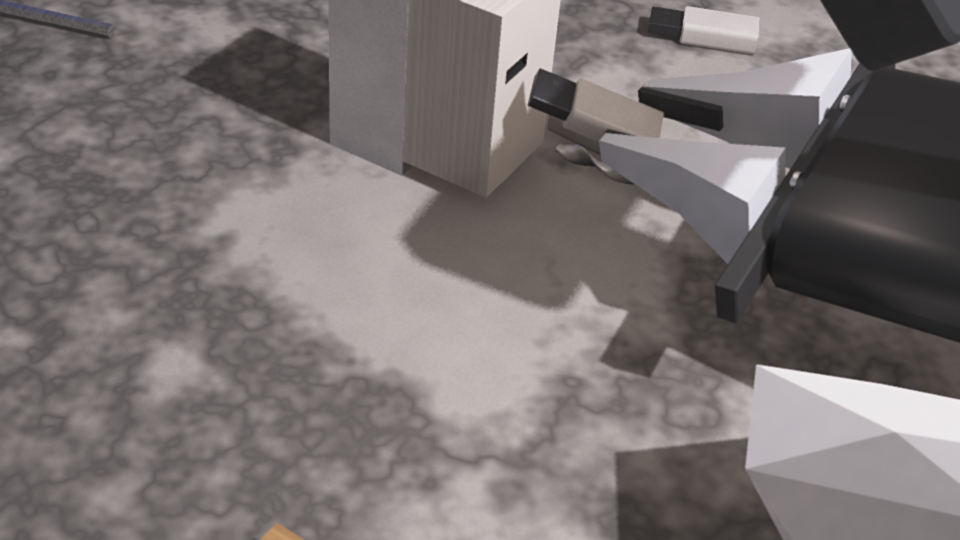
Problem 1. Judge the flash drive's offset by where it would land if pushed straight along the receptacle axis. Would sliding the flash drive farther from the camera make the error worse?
Yes
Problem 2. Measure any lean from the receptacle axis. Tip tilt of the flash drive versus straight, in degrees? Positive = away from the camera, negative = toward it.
-31°
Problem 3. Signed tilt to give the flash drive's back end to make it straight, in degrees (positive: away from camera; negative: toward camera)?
-31°
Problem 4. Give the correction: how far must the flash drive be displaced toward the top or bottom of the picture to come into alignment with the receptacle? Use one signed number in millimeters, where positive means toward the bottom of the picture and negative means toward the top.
-3 mm
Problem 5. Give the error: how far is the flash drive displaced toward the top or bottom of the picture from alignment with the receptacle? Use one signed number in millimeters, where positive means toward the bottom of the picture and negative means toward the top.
+3 mm
